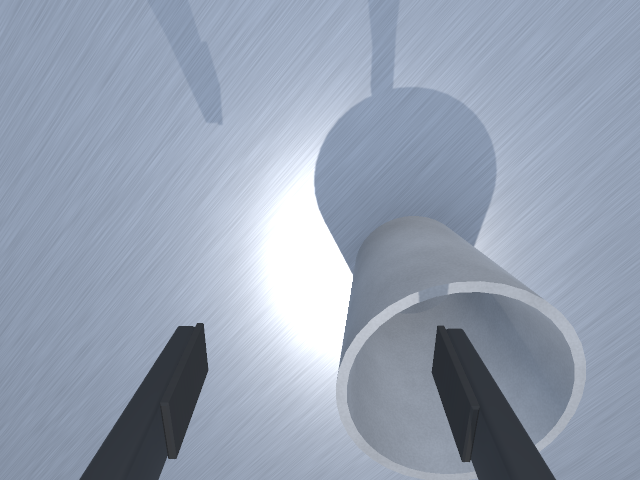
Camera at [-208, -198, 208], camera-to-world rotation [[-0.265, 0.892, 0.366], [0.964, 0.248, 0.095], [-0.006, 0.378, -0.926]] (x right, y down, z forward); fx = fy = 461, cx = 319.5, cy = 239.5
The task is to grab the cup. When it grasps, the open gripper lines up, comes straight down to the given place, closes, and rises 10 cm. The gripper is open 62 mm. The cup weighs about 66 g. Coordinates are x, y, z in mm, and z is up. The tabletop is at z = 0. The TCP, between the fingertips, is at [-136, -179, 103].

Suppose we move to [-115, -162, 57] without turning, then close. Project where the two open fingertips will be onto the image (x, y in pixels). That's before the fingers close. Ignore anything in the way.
[268, 329] and [429, 331]

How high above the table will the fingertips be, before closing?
57 mm

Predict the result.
It's held firmly, and lifts cleanly.
